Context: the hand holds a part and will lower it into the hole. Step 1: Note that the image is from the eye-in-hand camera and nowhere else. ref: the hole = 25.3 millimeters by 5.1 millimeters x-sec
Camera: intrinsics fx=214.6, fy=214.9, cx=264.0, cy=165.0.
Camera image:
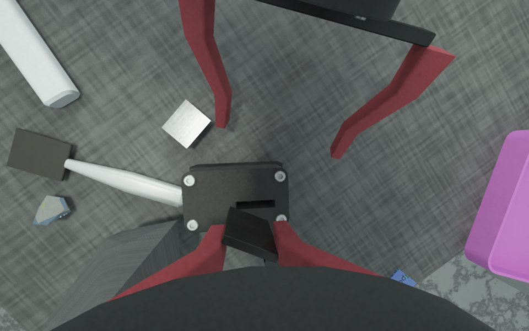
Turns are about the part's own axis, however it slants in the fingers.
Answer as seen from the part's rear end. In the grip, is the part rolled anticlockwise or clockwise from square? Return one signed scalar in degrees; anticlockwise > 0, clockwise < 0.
-25
